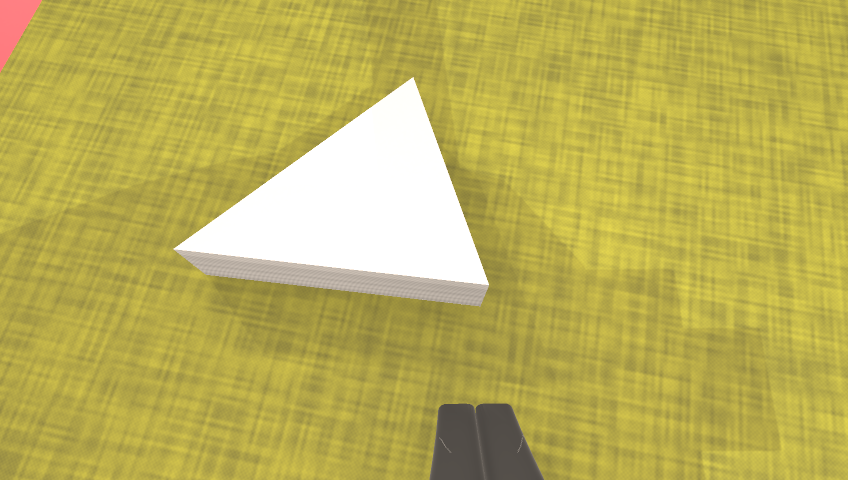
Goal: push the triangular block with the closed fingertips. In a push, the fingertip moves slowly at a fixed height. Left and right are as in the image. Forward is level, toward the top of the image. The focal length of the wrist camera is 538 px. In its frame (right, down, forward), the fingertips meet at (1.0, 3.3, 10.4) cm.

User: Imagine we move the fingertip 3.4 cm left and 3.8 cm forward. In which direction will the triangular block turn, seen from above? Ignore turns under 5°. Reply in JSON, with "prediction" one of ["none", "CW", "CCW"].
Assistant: {"prediction": "CW"}

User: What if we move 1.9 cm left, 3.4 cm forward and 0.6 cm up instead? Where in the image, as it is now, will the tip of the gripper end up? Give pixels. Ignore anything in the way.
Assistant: (379, 235)

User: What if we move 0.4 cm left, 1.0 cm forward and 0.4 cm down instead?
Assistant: (453, 361)
